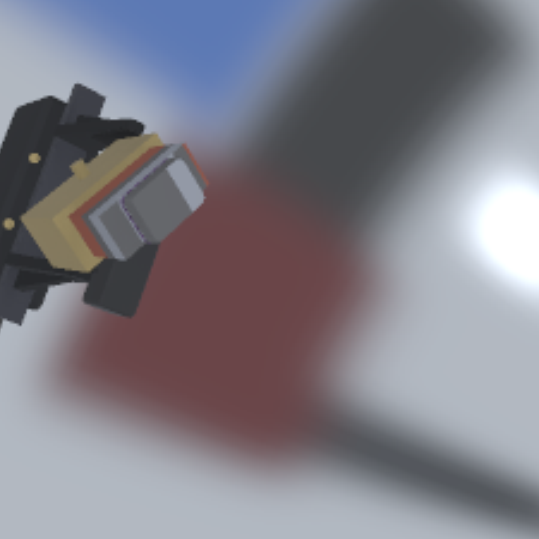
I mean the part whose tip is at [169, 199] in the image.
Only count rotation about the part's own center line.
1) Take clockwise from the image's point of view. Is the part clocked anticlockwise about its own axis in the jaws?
No
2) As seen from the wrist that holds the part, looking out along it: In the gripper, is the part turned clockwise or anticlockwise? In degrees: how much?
31° anticlockwise
